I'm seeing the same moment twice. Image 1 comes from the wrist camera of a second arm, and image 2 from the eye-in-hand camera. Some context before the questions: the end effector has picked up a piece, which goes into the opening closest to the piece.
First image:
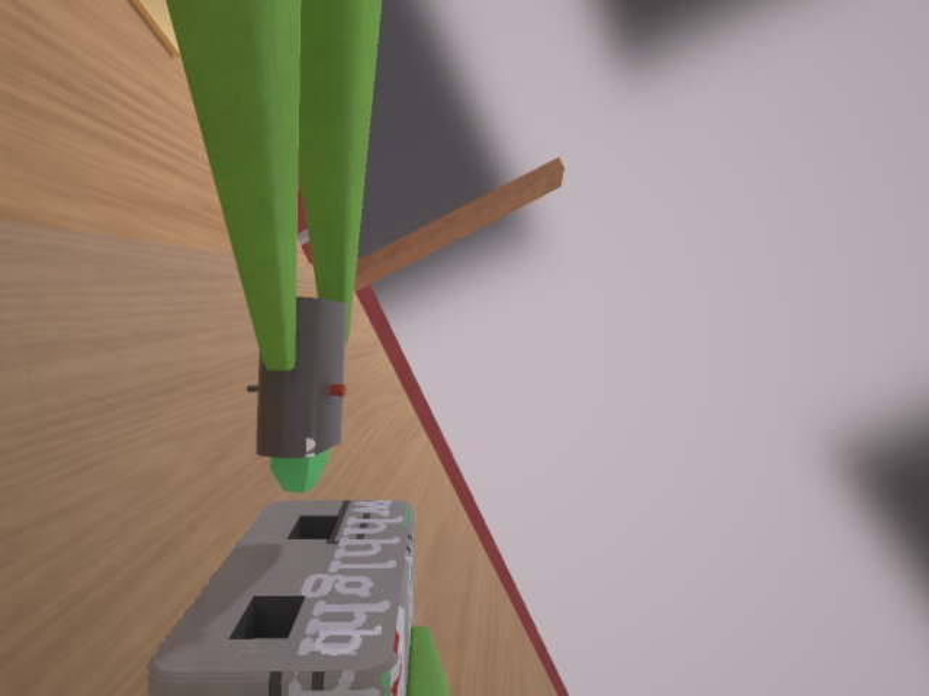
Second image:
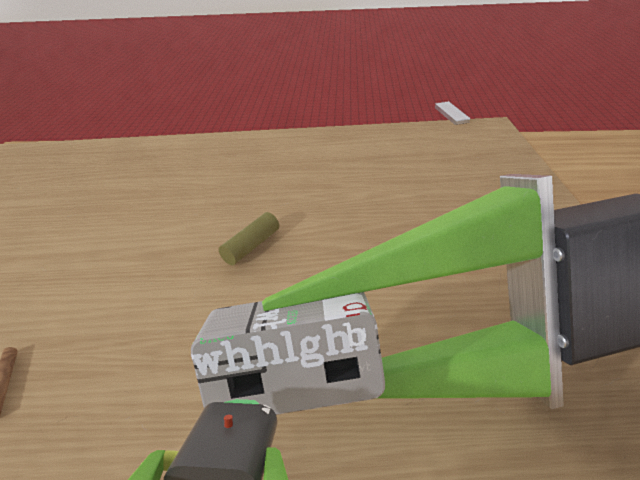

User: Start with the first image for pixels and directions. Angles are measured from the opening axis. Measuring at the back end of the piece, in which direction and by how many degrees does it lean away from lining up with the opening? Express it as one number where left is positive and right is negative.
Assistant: -3°

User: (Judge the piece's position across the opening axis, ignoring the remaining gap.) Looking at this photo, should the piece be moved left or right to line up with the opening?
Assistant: It should be moved right.

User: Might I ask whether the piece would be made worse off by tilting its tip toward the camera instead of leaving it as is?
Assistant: Yes

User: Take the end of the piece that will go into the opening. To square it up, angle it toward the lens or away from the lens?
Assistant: Away from the lens

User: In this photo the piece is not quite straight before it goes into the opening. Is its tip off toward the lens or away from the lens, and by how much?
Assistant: Toward the lens, 6°
